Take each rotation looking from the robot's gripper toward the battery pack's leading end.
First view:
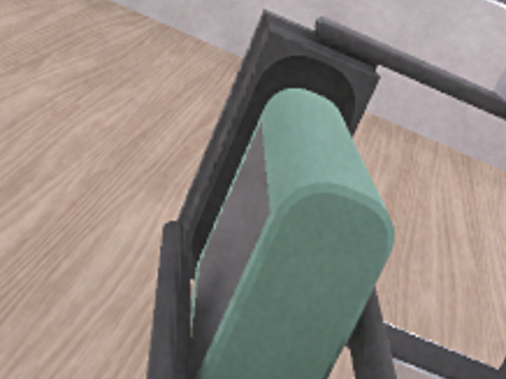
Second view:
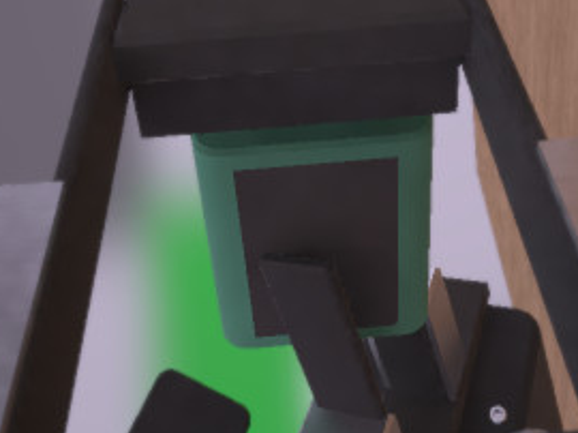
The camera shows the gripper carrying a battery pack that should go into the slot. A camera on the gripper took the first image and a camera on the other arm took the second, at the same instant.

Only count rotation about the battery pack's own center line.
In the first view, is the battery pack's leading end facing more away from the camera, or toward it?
away

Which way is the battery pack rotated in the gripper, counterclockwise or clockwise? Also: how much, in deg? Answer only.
26 degrees clockwise
